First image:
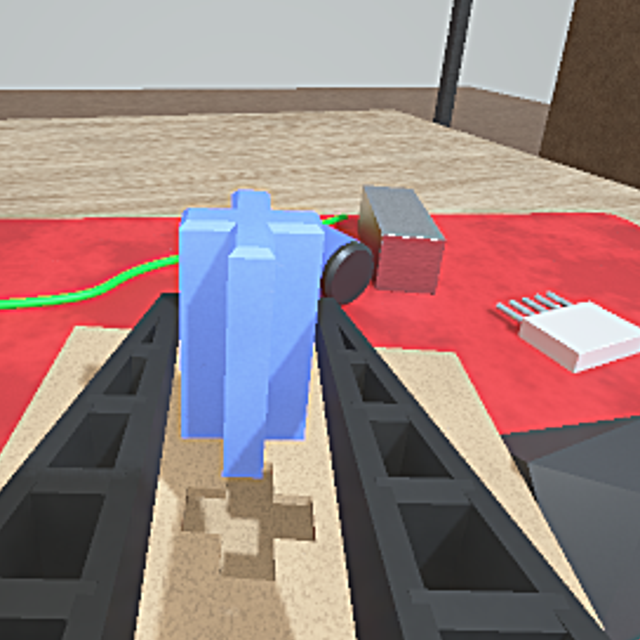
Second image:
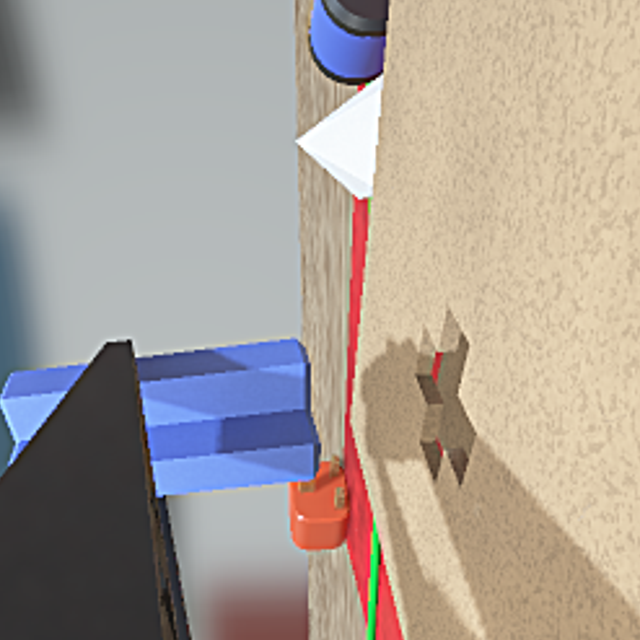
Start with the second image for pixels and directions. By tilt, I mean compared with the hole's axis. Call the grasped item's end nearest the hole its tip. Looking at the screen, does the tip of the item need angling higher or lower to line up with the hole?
Lower
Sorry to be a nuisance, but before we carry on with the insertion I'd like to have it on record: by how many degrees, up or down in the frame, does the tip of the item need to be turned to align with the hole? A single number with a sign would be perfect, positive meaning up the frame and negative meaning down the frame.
-3°
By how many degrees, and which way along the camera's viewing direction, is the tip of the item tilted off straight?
2° away from the camera
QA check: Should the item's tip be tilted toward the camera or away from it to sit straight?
The tip should be tilted 2° toward the camera.
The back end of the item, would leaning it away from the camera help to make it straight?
Yes
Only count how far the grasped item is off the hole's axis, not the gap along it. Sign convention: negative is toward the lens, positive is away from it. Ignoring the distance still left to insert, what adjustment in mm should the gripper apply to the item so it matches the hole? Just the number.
-3
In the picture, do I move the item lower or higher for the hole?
Move it higher in the picture.
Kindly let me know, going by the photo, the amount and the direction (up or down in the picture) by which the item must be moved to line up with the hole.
Up, 1 mm
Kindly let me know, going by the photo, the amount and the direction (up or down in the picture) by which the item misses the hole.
Down, 1 mm
